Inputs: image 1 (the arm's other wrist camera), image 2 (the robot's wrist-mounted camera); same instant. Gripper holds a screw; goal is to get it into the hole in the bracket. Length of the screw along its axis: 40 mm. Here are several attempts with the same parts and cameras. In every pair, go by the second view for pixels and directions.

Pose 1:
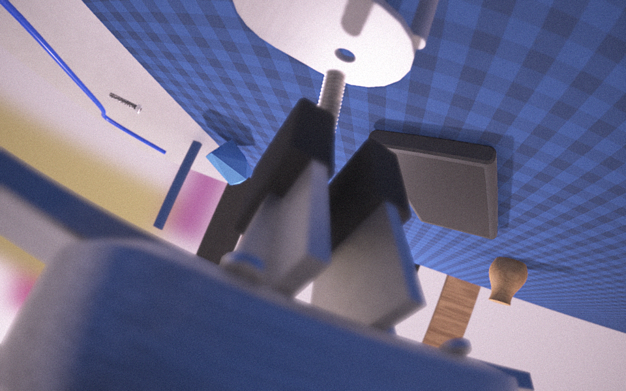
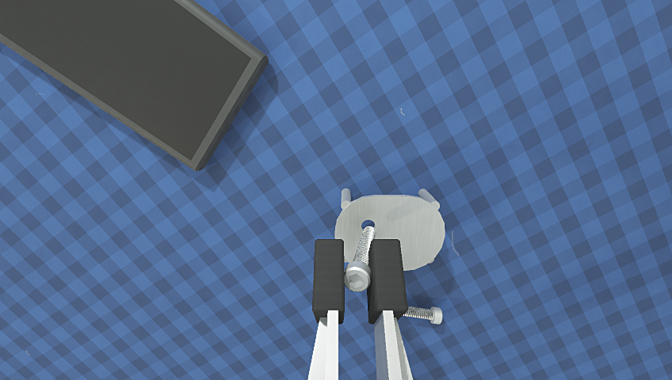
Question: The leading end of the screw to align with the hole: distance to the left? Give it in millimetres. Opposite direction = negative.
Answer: 0.1
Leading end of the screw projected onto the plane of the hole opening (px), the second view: [368, 226]
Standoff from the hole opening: 6.8 mm

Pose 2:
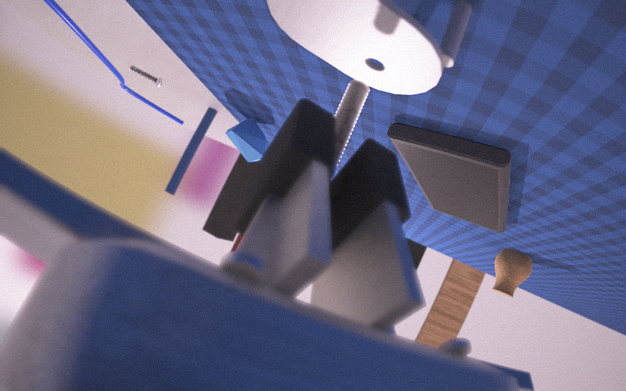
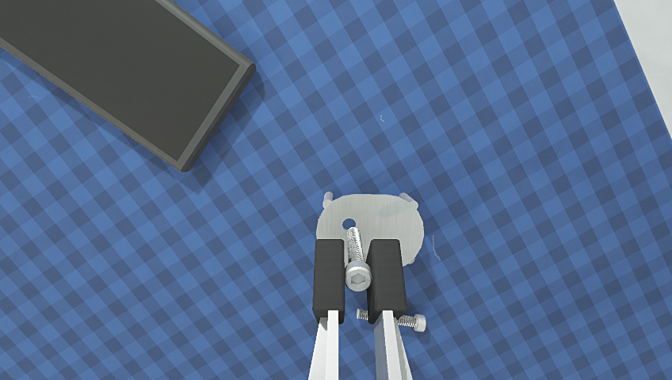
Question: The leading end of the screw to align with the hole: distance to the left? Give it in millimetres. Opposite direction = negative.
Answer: 1.4
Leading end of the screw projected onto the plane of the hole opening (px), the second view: [352, 227]
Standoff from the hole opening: 9.1 mm

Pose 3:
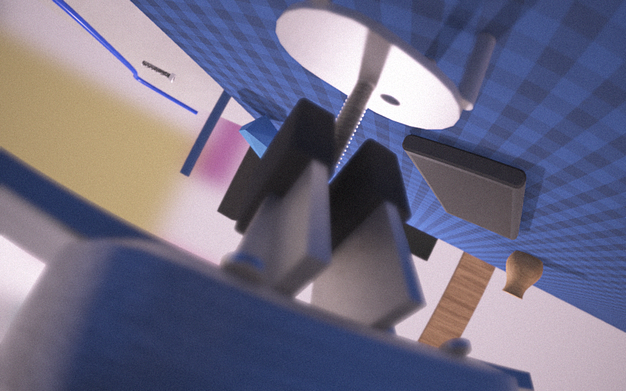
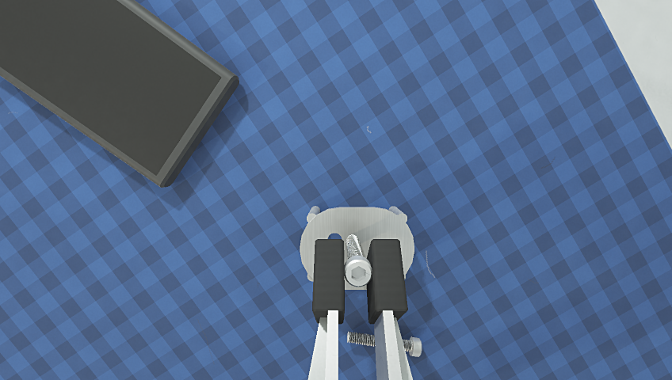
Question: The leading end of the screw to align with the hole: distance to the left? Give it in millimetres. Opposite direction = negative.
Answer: 8.1
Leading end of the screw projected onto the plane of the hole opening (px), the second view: [352, 240]
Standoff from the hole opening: 0.1 mm
